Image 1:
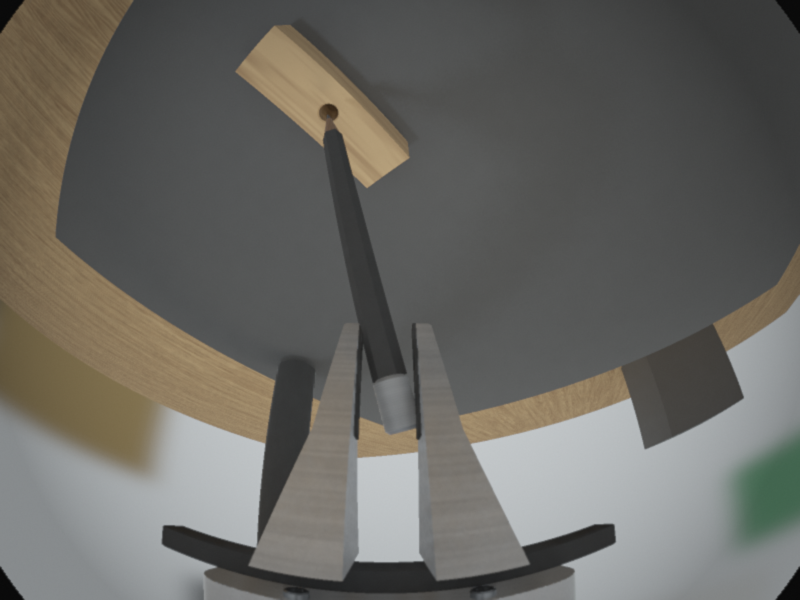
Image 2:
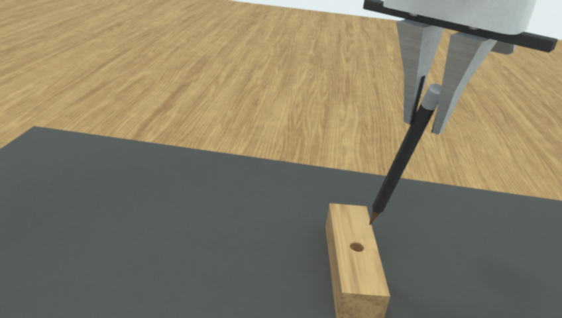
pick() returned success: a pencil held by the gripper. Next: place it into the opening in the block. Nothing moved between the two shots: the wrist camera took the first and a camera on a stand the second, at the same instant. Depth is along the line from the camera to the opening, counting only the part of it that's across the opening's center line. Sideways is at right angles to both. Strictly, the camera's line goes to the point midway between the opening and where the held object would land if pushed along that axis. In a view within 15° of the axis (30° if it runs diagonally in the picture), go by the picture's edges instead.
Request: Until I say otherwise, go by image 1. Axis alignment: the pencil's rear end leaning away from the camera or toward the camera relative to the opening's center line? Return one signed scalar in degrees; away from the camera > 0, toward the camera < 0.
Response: 2

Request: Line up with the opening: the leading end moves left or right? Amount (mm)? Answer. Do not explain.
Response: Left, 0.5 mm

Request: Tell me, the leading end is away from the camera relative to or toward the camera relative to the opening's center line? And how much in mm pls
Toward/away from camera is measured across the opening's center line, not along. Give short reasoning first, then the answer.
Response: Image 1: leading end at (328, 115), opening at (328, 113)
Image 2: leading end at (369, 224), opening at (357, 246)
Let g be the gap along the axis, d the offset away from image 1's camera, and s the offset to the right in image 1
s ≈ 0.5 mm
In image 1 it looks 1.1 mm out along the axis: 0.33 g + 0.94 d = 1.1
In image 2 it looks 19.4 mm out along the axis: 0.79 g - 0.29 d - 0.54 s = 19.4
Solving: g = 22.4 mm, d = -6.7 mm
=> Toward, 6.7 mm

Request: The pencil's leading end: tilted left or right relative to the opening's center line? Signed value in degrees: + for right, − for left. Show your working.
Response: Leading end at (328, 115)
50 mm back along its center line: (340, 173)
If it were straight, that would be at (303, 153)
The difference has a component of 42.1 px right
At about 2.55 px/mm, that's 42.1 / 2.55 = 16.5 mm
Its rear end leans asin(16.5 / 50) = 19° that way, so its leading end points left
=> -19
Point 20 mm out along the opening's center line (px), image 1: (321, 123)
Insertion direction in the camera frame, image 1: [-0.02, -0.78, 0.62]
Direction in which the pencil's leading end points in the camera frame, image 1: [-0.26, -0.88, 0.40]
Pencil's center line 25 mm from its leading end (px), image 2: (378, 206)
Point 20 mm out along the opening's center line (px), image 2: (361, 227)
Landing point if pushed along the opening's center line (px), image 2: (364, 246)
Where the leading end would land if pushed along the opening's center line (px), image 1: (335, 104)

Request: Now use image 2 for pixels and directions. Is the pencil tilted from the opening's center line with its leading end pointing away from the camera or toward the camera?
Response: Away

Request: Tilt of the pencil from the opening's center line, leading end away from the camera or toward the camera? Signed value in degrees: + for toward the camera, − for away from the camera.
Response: -18
